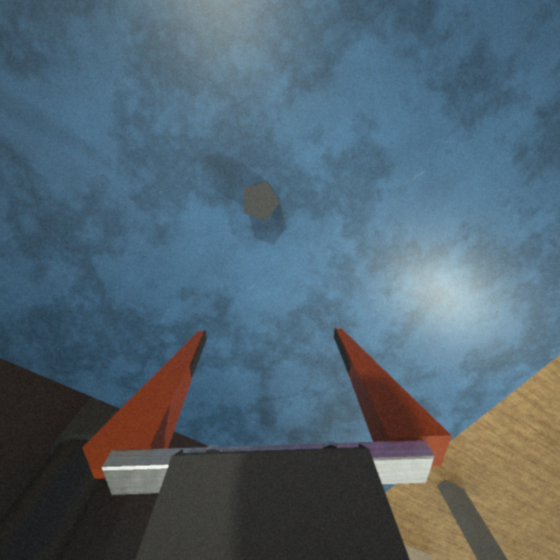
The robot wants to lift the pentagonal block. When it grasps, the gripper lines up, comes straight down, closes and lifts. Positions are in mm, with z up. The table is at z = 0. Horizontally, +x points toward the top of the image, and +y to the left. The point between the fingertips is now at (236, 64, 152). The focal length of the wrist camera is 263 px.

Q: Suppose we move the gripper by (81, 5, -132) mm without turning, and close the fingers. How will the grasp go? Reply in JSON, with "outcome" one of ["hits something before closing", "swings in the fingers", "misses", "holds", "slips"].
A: {"outcome": "slips"}

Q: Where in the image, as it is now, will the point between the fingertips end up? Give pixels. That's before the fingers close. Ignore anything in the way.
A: (263, 180)

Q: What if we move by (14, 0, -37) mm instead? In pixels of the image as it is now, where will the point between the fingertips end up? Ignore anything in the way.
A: (270, 287)

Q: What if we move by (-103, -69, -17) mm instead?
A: (359, 431)

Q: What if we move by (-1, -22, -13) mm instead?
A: (306, 322)

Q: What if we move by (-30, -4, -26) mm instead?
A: (277, 349)

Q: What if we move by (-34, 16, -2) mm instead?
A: (245, 378)

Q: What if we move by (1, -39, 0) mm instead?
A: (337, 331)

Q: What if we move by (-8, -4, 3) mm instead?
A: (277, 347)

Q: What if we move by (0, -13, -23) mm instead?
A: (289, 314)
